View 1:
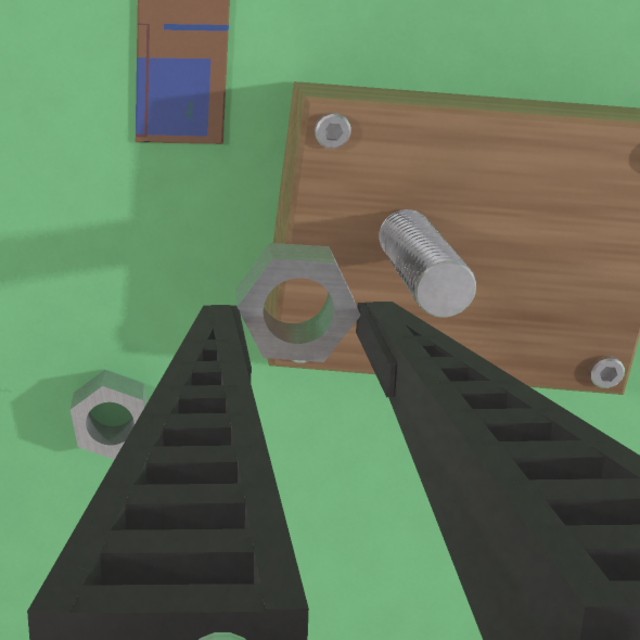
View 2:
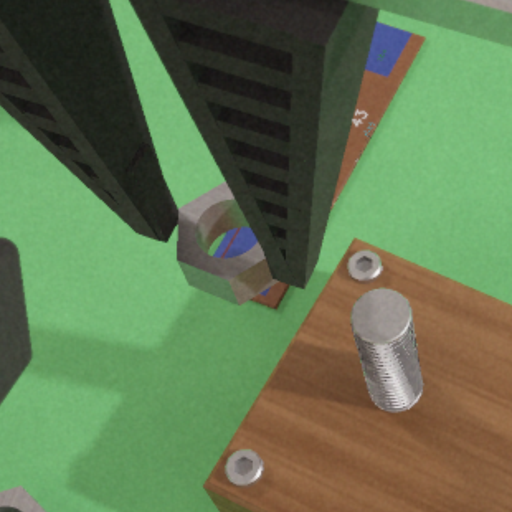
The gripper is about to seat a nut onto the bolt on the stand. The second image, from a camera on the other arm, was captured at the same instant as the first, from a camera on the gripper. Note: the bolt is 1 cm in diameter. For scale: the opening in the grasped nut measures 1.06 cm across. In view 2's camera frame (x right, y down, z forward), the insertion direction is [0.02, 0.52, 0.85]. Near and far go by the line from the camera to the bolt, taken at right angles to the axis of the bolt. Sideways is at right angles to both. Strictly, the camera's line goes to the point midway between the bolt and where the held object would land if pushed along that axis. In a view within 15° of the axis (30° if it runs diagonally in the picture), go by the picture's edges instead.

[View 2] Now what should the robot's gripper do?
Tilt the nut's rear end 2.1° towards the camera, pivoting on its leading end. Move the nut 18.4 mm right and 16.3 mm towards the camera. Then slide it straight on.
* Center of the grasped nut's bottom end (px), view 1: [293, 292]
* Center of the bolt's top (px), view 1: [446, 290]
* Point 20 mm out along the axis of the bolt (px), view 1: [483, 340]
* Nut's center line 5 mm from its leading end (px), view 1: [296, 303]
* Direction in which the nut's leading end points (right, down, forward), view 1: [0.08, -0.33, 0.94]
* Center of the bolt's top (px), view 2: [380, 314]
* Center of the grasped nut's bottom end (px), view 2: [240, 255]
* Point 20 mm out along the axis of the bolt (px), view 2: [368, 255]
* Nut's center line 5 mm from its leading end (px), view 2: [233, 239]
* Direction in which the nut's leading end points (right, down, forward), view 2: [0.04, 0.55, 0.84]
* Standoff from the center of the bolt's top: 2.6 mm
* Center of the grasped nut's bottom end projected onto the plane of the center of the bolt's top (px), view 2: [243, 263]
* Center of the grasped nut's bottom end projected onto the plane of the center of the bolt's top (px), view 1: [291, 286]
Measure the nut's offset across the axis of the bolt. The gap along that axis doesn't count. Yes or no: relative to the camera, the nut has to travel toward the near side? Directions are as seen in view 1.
No
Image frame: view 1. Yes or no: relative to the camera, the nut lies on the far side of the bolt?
No
